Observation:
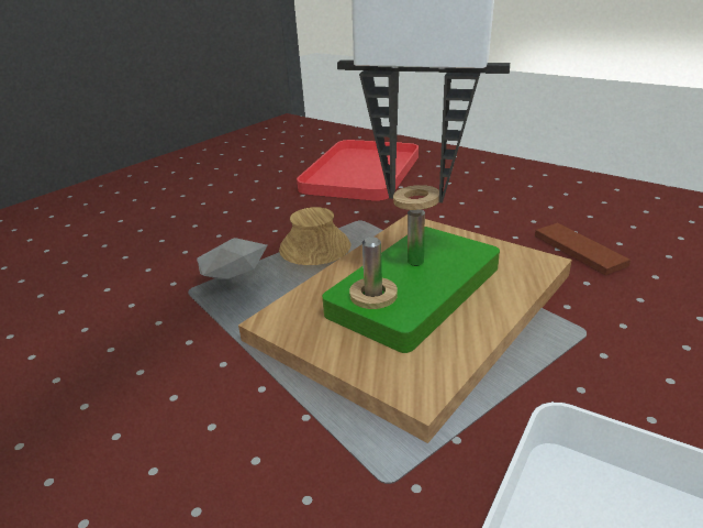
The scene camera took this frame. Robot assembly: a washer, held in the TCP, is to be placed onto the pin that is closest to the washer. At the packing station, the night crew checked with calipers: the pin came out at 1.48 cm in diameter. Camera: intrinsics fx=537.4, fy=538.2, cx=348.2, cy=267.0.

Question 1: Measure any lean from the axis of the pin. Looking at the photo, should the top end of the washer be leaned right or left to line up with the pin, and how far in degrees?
Right, 4°
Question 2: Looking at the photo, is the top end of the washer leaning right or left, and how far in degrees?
Left, 4°
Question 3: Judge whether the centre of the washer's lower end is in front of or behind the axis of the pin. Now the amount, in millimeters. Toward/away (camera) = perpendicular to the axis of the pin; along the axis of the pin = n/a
1.3 mm behind
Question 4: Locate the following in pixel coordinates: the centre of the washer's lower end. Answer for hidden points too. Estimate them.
x=416, y=200
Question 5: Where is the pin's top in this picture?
x=416, y=210
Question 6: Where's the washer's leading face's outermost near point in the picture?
x=416, y=210
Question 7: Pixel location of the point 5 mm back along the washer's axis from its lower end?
x=416, y=194
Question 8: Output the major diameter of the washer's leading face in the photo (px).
46
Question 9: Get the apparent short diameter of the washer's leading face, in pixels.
18
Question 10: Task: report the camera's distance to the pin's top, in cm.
46.3 cm
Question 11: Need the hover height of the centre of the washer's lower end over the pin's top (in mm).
8.9
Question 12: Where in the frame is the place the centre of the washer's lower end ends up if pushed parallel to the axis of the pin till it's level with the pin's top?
x=416, y=210
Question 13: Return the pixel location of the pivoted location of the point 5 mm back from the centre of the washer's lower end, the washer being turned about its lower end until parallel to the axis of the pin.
x=416, y=194
